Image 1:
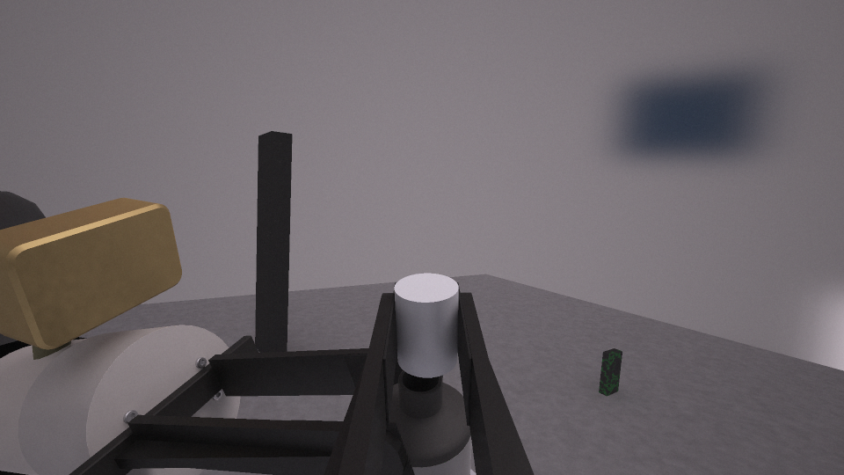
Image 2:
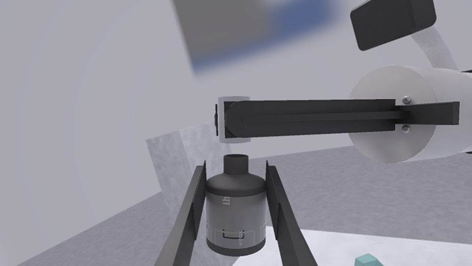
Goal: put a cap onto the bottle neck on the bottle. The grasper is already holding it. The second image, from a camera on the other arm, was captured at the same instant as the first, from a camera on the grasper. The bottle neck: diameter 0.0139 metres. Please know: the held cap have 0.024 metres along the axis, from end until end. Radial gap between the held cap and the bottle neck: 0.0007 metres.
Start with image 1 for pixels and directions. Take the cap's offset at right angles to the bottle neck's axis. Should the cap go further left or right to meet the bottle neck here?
left
